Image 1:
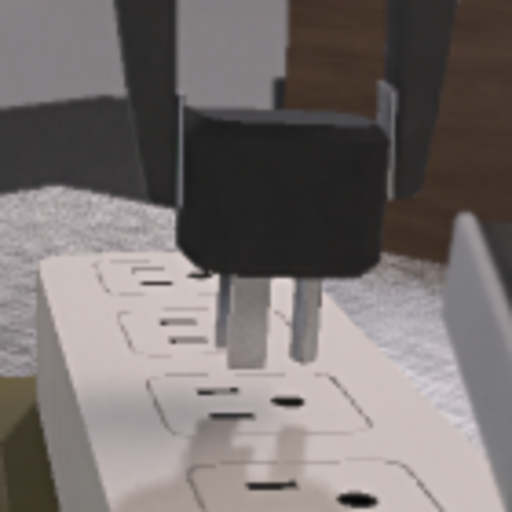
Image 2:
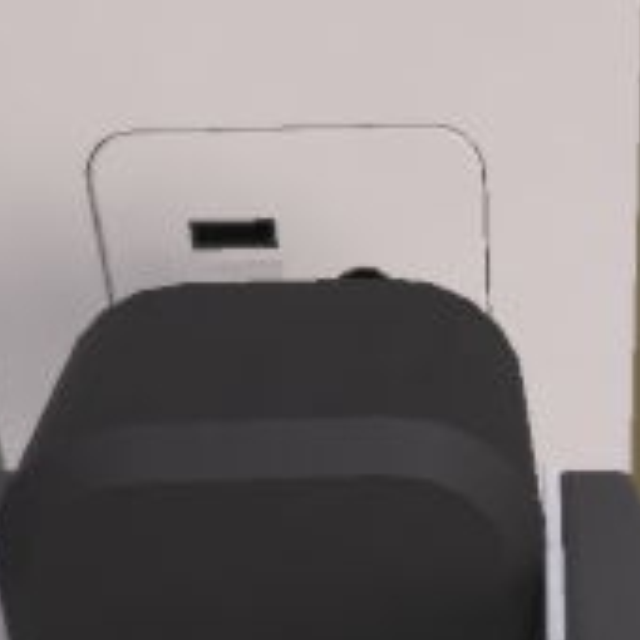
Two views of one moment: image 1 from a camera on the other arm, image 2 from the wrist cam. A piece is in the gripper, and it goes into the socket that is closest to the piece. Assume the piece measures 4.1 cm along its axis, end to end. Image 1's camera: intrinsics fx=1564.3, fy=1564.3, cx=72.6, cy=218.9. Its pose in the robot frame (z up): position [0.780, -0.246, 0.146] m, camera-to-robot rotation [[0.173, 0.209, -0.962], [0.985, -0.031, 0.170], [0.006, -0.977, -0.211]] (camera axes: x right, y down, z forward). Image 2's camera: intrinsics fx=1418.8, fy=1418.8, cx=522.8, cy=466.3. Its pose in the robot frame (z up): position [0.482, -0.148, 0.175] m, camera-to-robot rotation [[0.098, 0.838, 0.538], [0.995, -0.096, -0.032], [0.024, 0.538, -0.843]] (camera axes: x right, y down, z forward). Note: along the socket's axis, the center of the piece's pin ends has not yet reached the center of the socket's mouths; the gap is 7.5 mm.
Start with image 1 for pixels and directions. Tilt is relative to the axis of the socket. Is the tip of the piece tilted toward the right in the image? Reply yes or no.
no
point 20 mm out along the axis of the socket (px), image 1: (258, 288)
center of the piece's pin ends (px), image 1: (268, 359)
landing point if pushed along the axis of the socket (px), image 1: (267, 401)
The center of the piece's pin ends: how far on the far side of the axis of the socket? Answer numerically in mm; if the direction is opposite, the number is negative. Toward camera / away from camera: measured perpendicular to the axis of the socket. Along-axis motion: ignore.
1
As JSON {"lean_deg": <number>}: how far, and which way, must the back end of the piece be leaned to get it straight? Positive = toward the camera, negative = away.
{"lean_deg": 2}
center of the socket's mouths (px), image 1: (254, 402)
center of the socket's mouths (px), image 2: (299, 298)
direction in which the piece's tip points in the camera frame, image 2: [-0.07, -0.51, 0.86]
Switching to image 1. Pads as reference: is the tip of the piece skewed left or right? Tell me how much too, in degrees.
4° left
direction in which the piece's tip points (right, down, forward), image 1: [-0.05, 0.98, 0.17]
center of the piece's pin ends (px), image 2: (316, 335)
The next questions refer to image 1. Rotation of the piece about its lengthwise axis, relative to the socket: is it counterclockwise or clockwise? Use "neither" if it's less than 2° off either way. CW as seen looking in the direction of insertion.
neither
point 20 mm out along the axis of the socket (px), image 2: (271, 411)
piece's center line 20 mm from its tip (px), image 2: (299, 452)
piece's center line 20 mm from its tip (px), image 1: (276, 243)
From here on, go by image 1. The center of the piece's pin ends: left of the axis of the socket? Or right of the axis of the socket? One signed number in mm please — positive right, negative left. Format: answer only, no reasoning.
2
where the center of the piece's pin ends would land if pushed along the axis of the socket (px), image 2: (324, 296)
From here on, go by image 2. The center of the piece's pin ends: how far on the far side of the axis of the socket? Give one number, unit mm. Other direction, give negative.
-1
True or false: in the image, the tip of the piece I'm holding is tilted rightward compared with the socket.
False
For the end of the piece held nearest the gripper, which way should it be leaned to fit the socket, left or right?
left
